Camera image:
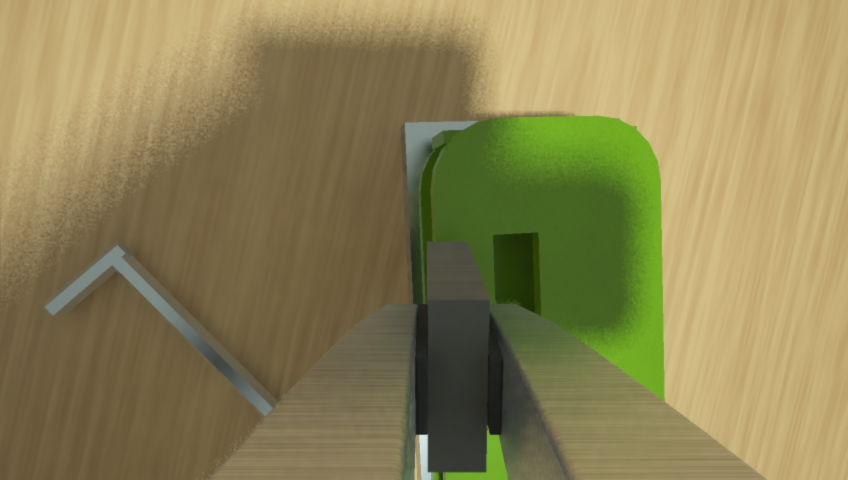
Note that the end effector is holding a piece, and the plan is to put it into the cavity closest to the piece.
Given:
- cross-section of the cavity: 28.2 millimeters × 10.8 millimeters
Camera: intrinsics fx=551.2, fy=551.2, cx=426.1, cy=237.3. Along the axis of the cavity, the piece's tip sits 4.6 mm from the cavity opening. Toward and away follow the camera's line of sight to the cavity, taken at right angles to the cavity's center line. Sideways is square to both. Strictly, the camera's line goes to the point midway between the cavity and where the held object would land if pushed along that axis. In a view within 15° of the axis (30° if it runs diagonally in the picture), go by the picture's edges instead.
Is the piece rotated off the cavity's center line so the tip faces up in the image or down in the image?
up
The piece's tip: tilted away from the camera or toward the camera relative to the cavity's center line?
away
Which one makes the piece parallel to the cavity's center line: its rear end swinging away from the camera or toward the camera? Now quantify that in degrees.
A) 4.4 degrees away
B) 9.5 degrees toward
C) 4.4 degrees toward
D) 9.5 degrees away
A
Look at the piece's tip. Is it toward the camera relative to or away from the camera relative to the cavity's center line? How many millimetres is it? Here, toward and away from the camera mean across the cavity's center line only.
14.9 mm toward
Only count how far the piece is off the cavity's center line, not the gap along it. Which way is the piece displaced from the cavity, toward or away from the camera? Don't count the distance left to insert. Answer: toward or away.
toward
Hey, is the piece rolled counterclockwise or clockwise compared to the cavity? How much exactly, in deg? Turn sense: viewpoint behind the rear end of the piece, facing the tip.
2.0 degrees clockwise
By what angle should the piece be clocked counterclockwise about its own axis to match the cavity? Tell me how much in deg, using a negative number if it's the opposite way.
2.0
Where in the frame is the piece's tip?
(446,300)
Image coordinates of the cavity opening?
(518,295)
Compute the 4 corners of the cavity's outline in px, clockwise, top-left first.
(492,234), (538,232), (542,353), (497,357)
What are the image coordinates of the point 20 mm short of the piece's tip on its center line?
(450,333)
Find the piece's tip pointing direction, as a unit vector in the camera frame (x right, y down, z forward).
[0.00, -0.18, 0.98]
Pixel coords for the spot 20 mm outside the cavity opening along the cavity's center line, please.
(552,311)
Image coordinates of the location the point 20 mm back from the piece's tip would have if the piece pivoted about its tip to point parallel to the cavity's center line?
(469,319)
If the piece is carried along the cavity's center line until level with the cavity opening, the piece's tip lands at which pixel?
(442,297)
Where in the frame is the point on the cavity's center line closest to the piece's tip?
(524,298)
